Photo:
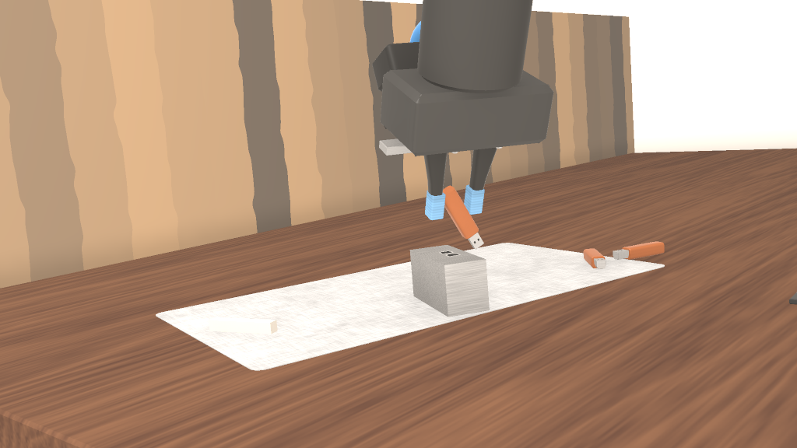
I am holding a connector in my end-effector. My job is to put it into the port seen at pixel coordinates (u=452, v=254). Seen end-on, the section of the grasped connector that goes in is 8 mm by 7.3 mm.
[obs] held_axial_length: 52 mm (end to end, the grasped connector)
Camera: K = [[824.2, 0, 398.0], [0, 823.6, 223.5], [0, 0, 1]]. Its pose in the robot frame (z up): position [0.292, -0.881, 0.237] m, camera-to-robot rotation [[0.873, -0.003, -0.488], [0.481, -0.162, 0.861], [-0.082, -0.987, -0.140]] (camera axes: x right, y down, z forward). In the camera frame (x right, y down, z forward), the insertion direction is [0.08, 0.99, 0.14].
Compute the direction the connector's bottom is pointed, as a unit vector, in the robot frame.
[0.20, 0.49, -0.85]
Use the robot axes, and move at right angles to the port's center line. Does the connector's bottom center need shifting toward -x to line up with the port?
yes
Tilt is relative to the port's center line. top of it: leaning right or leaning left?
left
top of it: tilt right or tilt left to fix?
right
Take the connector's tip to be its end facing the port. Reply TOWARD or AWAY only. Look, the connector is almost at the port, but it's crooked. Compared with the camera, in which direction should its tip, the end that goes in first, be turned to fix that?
TOWARD
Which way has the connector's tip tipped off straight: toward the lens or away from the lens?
Away from the lens, by 23°.
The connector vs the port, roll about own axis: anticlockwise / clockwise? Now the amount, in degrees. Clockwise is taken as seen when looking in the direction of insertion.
Unclear from this view: somewhere between 20 deg clockwise and 23 deg anticlockwise. A closer look or another angle would help.
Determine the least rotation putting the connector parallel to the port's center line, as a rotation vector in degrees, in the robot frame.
[-30, 12, 0]
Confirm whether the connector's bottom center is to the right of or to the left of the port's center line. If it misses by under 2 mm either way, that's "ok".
right
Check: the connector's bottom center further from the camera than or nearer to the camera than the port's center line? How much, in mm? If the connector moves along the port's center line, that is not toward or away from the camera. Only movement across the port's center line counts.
Hard to tell from this view: probably between 27.0 mm nearer and 9.0 mm nearer. I'd look again from closer, or from another side.
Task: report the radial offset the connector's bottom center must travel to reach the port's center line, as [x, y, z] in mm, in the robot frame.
[-26.2, 9.2, 0.0]
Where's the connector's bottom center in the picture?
[477, 245]
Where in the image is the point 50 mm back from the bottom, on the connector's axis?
[447, 193]
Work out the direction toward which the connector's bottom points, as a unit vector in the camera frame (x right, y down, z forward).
[0.48, 0.76, 0.44]
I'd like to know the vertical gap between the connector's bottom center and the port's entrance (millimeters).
9.7 mm
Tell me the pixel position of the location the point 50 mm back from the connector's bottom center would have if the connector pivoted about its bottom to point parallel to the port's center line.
[473, 178]
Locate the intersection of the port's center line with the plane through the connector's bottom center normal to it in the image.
[451, 242]
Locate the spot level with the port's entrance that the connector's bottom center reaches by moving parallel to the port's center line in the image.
[478, 257]
